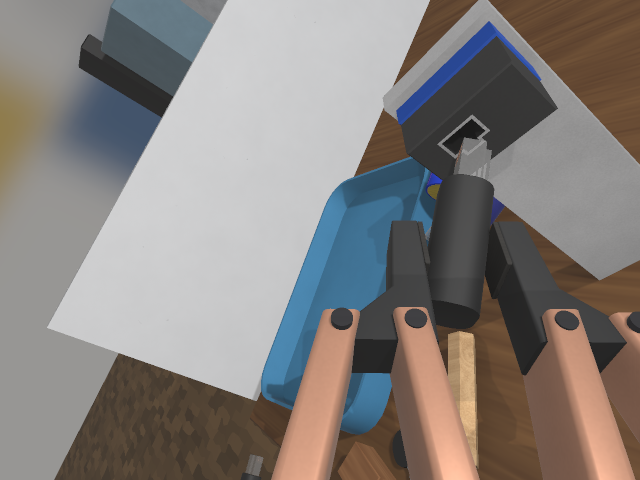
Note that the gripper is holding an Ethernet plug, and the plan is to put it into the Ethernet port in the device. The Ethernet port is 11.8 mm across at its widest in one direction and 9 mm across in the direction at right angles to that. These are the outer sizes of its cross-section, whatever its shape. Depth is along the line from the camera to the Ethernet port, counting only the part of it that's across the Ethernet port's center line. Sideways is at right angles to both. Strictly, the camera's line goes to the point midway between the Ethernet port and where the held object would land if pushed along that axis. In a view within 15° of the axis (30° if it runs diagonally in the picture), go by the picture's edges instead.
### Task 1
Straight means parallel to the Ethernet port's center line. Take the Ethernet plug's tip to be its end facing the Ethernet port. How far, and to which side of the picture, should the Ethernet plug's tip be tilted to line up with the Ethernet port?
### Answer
20° to the left
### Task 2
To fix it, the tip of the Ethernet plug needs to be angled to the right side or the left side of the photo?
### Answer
It needs to be angled to the left side.
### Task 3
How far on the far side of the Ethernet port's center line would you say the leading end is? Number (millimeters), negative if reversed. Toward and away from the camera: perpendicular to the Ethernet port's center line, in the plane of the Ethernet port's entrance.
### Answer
-0.3
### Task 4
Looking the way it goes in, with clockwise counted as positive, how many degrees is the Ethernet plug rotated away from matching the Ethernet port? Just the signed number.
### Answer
-39
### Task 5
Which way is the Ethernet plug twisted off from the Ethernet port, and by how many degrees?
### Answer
Counterclockwise, 39°
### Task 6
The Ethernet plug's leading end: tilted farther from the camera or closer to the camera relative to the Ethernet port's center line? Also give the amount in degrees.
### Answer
closer, 8°
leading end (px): (470, 151)
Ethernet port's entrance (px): (463, 137)
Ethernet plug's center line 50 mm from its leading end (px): (448, 303)
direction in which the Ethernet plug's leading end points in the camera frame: [0.26, -0.85, 0.45]
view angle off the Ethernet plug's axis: 49°
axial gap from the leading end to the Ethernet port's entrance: 8.6 mm
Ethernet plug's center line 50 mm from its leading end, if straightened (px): (517, 280)
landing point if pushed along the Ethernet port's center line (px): (465, 135)
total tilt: 22°
